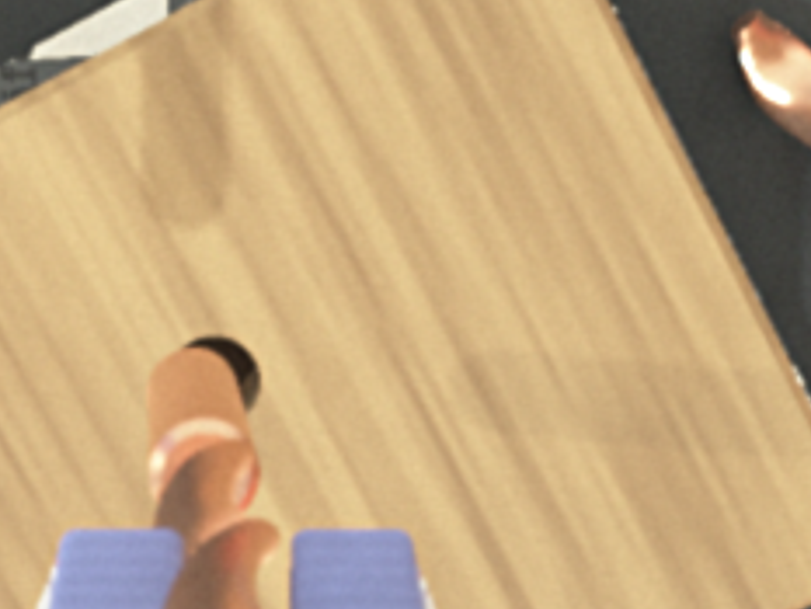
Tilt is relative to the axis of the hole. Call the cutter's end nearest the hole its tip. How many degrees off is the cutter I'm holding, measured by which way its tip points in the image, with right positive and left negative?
-3°
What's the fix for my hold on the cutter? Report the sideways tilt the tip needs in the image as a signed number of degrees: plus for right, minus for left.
3°
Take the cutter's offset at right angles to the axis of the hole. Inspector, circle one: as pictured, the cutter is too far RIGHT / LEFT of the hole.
Left
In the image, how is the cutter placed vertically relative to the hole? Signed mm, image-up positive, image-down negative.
+2 mm
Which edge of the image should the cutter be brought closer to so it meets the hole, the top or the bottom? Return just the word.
bottom
